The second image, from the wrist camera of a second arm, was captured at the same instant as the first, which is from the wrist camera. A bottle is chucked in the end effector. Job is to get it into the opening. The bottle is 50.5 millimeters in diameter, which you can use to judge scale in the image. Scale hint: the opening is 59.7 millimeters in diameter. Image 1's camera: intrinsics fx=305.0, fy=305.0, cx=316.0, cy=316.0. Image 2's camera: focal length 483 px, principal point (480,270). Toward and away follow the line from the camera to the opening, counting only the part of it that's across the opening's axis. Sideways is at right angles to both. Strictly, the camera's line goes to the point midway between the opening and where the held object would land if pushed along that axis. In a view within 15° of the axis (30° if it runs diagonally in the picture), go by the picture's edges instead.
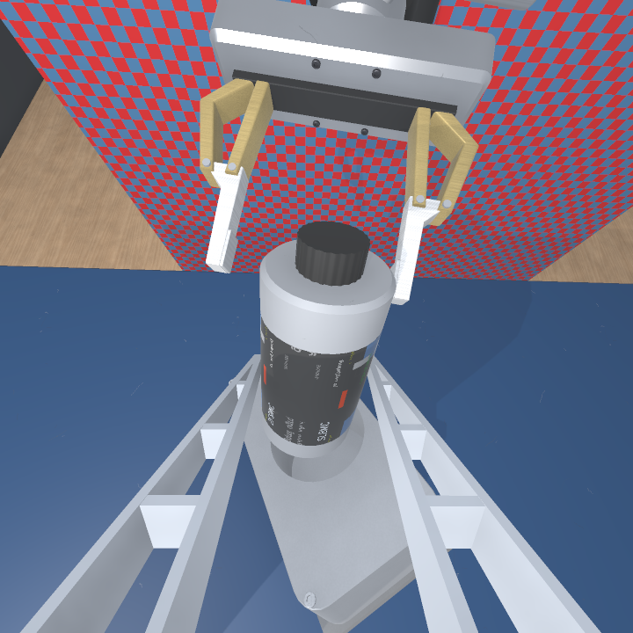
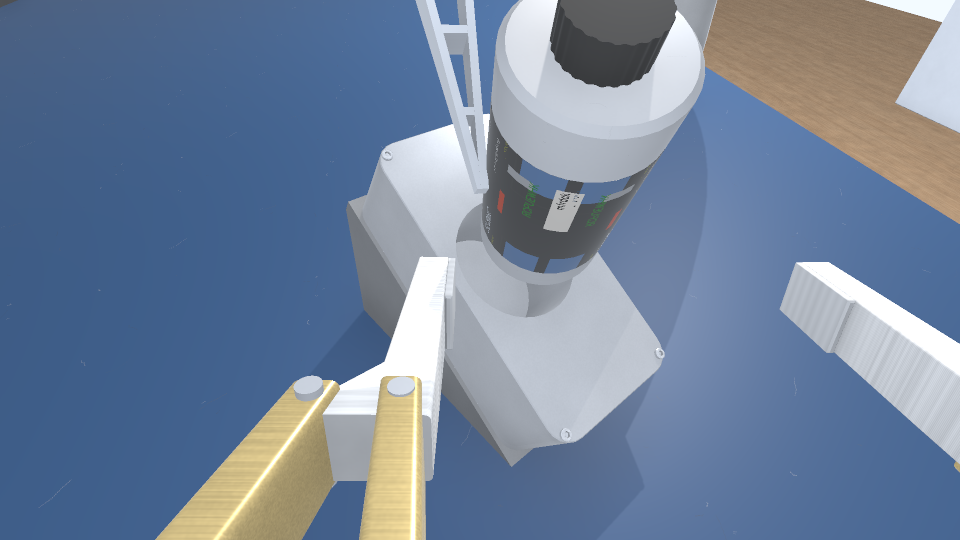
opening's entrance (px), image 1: (316,431)
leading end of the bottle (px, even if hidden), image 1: (306,416)
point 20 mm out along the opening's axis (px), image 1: (308,413)
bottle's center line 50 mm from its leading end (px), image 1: (315,357)
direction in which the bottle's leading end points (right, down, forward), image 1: [-0.11, 0.76, 0.64]
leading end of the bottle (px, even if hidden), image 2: (539,231)
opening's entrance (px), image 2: (517,255)
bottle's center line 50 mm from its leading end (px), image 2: (562,164)
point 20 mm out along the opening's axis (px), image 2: (537,236)
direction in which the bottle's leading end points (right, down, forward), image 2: [-0.04, 0.37, 0.93]
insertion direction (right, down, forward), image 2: [-0.37, 0.38, 0.85]
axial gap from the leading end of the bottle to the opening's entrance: 0.021 m
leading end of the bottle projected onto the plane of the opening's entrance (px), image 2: (517,251)
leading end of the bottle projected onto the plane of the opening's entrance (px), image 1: (314,434)
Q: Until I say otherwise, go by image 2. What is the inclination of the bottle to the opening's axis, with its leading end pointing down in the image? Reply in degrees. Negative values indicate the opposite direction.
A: 12
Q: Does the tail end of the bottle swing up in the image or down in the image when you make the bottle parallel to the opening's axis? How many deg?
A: down, 12°
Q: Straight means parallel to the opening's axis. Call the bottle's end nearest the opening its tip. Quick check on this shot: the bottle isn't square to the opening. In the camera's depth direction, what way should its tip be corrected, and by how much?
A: Toward the camera, 15°
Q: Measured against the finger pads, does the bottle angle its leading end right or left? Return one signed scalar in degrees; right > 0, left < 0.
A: 6
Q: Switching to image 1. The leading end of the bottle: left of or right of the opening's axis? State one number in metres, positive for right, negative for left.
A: -0.002
